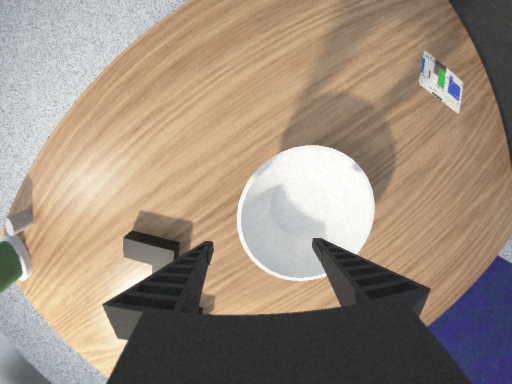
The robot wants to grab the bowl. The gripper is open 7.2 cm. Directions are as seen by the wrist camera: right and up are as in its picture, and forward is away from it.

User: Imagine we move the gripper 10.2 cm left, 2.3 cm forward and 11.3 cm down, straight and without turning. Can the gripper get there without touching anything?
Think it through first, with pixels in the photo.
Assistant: Path of the gripper's tip: (263, 245) to (160, 341)
Height above the table: 8.1 cm to 8.1 cm
Nothing is in the way.
Answer: Yes.
